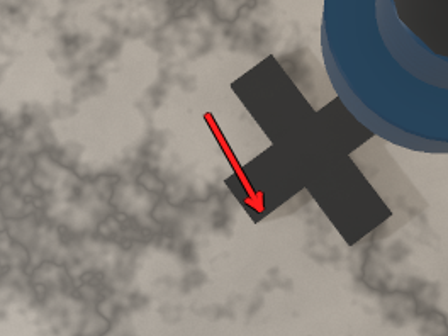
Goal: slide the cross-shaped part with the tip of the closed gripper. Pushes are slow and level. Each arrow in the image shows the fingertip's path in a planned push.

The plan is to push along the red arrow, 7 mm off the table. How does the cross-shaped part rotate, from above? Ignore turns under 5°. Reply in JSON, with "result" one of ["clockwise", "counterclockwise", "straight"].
{"result": "counterclockwise"}
